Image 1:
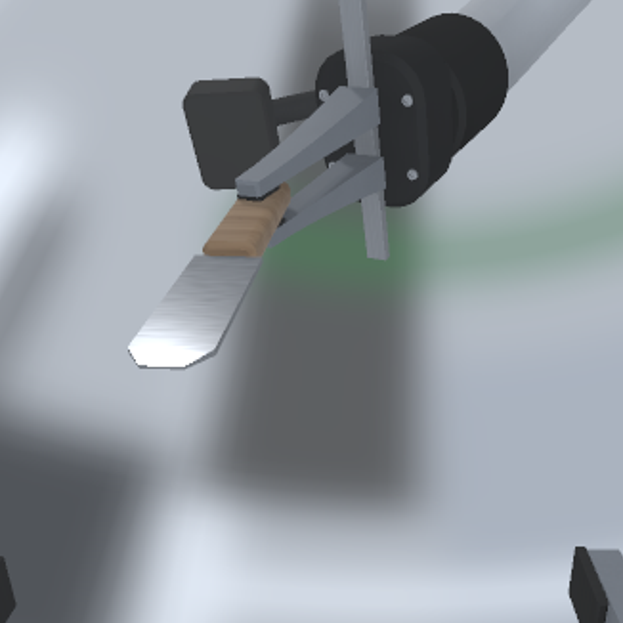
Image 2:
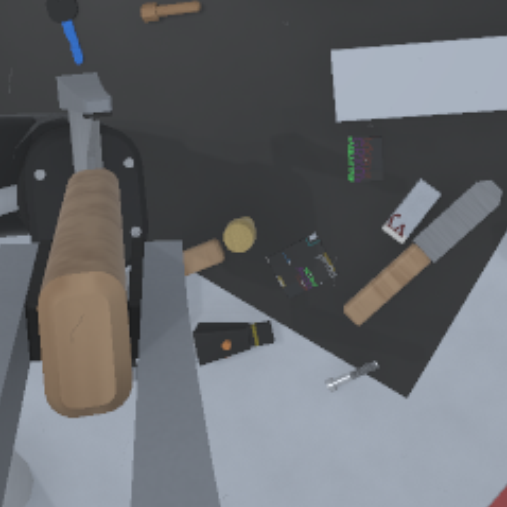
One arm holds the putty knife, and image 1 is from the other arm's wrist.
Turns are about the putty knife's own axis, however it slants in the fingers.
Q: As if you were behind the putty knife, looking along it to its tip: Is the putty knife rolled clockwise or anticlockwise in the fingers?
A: Anticlockwise
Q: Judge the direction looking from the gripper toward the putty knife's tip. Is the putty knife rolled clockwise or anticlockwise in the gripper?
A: Anticlockwise
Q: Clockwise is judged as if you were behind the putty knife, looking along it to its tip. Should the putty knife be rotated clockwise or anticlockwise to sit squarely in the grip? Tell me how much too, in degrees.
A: 4° clockwise
